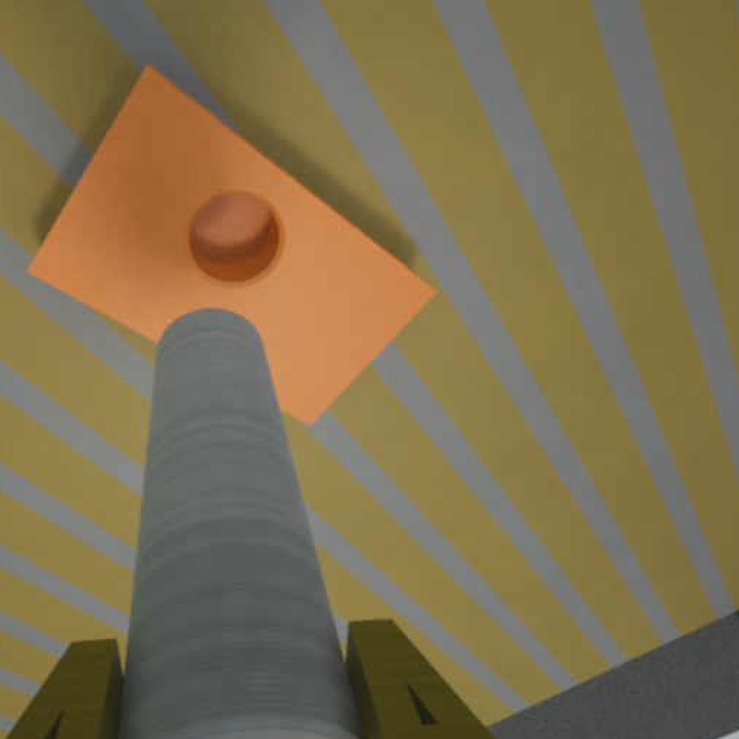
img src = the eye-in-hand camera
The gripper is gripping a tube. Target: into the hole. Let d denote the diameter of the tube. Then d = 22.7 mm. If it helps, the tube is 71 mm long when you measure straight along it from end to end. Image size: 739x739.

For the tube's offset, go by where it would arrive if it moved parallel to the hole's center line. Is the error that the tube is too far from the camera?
Yes

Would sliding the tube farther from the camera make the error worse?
Yes

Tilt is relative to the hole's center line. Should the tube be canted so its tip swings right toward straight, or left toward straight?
Left

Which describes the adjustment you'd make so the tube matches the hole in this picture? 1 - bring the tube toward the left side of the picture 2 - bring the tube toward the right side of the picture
2
